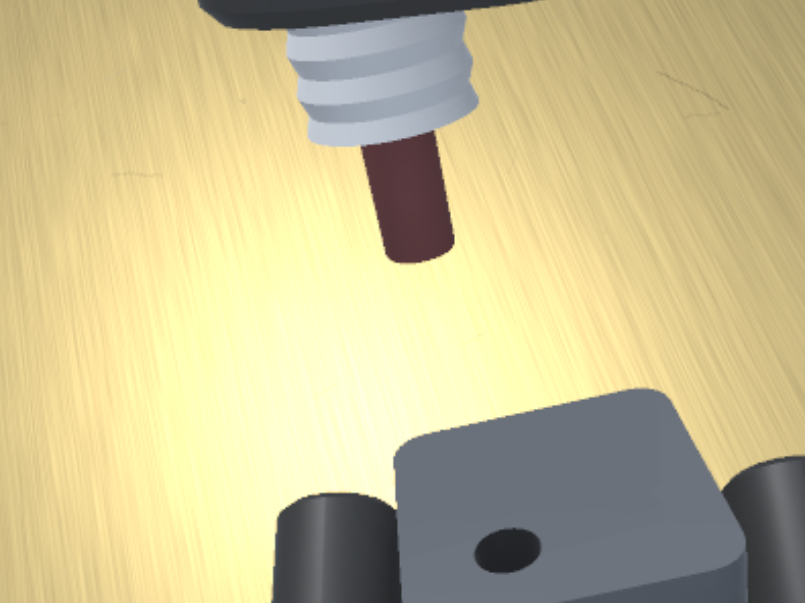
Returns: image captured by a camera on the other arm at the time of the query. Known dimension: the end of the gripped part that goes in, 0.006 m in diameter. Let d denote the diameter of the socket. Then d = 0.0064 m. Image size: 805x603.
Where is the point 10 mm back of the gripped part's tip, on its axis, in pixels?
[395, 129]

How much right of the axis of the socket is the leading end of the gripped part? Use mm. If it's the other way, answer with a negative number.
-1.6

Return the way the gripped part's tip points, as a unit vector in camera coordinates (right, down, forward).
[0.18, 0.80, 0.57]

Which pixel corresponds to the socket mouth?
[507, 550]

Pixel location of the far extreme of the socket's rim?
[502, 529]

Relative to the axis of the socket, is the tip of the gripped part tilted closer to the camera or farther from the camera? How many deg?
0.2° closer

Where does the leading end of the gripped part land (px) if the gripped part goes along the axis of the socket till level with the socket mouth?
[479, 500]

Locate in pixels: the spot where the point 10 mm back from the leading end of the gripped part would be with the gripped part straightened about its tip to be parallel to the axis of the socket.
[392, 130]

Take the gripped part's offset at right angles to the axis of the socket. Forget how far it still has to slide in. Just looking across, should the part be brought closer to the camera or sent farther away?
closer

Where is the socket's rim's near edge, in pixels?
[512, 572]

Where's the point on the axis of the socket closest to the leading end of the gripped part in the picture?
[449, 285]

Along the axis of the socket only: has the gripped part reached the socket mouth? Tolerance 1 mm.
no
